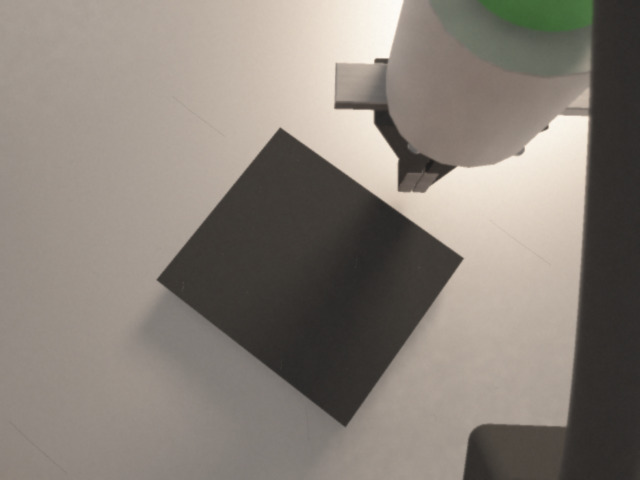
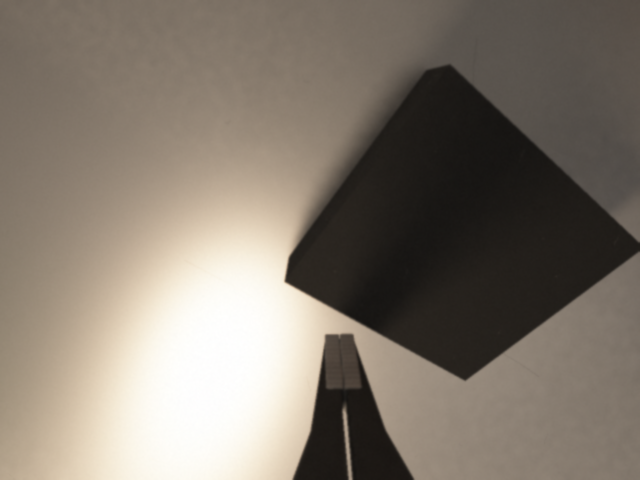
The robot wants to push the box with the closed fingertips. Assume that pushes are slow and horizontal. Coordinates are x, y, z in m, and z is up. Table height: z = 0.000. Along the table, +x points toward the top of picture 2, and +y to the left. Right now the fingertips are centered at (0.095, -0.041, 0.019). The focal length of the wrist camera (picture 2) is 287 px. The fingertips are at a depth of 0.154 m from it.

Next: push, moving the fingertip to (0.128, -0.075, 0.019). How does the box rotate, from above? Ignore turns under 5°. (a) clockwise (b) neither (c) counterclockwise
b
